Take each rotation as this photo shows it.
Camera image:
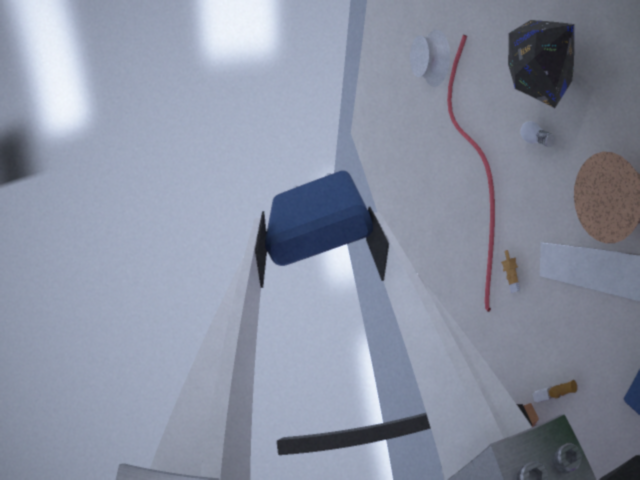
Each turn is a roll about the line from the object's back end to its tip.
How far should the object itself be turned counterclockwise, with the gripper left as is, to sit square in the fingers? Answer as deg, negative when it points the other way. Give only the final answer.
-20
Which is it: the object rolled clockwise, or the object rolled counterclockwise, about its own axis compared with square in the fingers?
Counterclockwise
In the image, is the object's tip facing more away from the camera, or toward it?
Away
